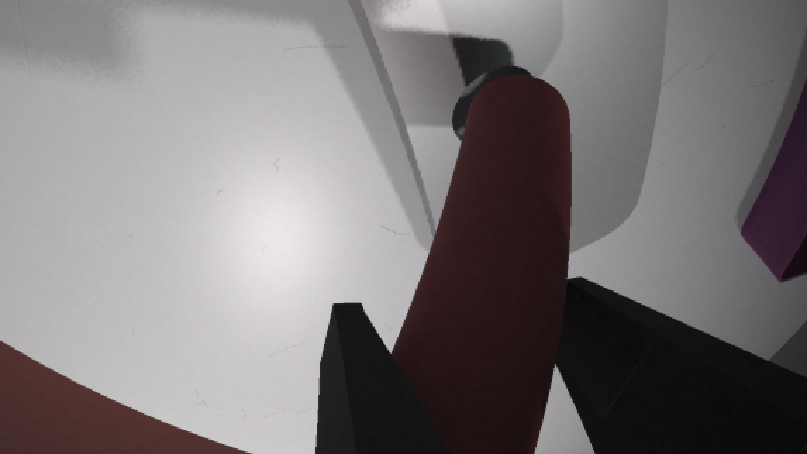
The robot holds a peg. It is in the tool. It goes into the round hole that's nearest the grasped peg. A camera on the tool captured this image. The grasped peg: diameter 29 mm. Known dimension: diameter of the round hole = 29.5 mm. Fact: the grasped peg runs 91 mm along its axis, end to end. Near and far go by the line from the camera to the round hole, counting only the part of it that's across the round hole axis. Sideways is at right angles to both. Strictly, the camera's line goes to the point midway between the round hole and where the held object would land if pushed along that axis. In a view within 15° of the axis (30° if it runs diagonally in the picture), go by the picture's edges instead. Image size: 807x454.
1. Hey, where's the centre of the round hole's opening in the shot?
(496, 108)
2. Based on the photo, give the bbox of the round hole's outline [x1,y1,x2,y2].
[452, 65, 537, 146]
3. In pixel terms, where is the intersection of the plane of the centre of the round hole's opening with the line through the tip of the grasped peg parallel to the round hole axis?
(498, 92)
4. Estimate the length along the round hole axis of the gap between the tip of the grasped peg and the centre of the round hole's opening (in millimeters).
13.5 mm
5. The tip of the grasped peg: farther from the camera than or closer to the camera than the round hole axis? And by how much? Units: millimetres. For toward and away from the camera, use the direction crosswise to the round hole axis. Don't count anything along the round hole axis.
closer, 5.0 mm
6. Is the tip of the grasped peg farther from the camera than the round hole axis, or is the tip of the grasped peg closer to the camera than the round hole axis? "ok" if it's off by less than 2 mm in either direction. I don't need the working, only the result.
closer
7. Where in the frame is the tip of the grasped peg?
(518, 121)
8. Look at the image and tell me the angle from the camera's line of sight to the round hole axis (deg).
47 degrees
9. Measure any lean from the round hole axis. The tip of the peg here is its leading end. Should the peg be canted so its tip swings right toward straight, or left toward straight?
Left
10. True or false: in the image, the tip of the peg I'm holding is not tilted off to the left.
True
